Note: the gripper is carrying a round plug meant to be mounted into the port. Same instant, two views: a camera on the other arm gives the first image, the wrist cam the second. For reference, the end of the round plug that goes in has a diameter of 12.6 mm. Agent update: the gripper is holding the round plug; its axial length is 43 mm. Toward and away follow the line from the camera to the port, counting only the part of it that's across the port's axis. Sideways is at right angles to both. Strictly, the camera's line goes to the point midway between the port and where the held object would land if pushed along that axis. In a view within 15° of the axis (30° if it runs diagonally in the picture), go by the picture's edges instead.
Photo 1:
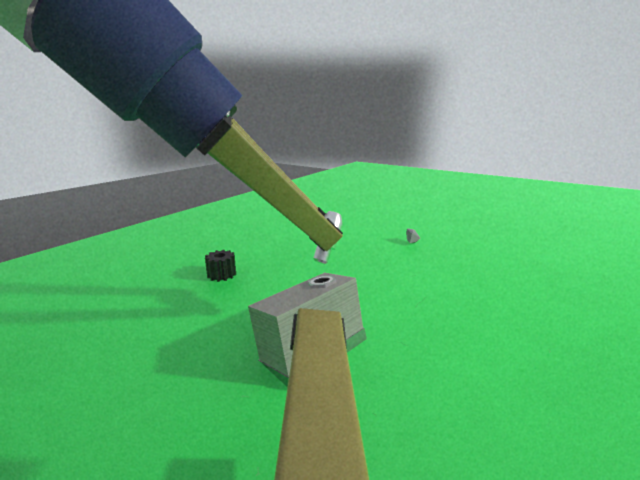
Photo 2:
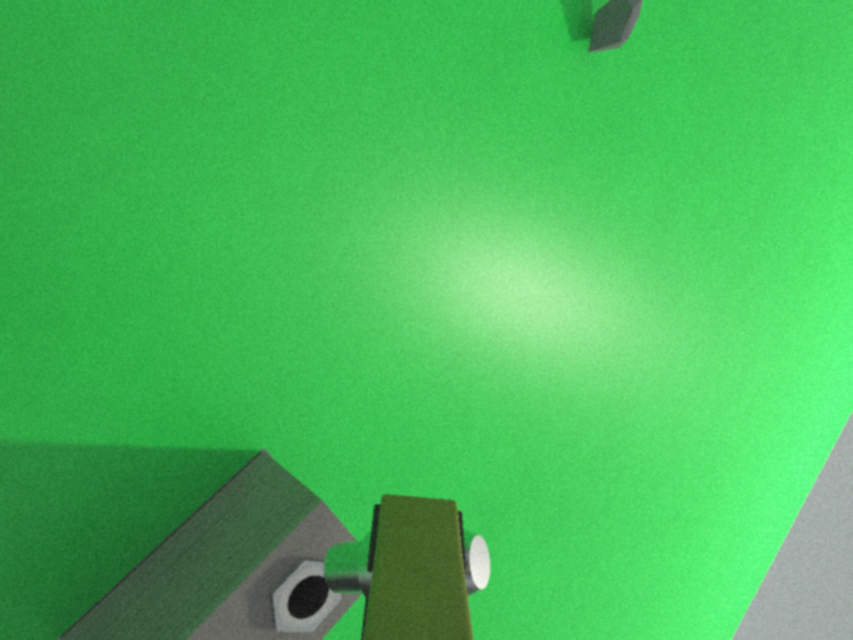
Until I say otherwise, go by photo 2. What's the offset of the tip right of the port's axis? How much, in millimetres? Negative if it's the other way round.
9

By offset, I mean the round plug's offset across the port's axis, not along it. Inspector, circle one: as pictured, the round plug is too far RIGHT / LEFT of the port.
Right

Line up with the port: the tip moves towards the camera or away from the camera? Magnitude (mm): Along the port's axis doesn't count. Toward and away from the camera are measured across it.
Away, 10 mm
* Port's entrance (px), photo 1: [321, 280]
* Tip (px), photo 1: [319, 262]
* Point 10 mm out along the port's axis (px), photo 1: [319, 268]
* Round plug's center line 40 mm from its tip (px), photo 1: [333, 216]
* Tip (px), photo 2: [332, 567]
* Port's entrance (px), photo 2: [308, 597]
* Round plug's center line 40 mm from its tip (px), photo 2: [470, 561]
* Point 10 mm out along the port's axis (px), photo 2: [325, 616]
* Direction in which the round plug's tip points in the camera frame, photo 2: [-0.88, 0.21, 0.43]
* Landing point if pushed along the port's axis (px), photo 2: [315, 549]
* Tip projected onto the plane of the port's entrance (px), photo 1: [321, 274]

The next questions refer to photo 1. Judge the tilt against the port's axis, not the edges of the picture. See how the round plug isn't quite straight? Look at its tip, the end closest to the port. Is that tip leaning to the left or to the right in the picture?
Left
